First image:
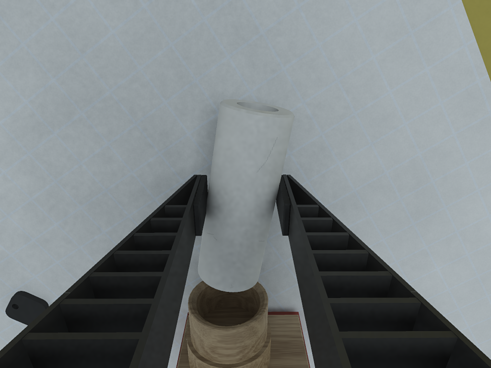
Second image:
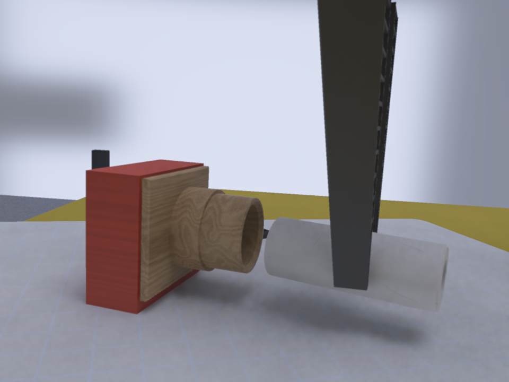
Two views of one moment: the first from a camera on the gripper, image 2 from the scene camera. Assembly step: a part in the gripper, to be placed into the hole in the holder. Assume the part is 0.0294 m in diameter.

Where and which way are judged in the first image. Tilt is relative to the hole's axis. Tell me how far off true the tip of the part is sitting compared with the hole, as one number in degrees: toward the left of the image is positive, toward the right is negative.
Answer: 9°
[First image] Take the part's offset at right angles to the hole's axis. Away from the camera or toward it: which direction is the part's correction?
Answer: Toward the camera.
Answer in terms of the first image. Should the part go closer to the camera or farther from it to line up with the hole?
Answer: Closer
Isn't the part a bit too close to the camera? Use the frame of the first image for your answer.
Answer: No
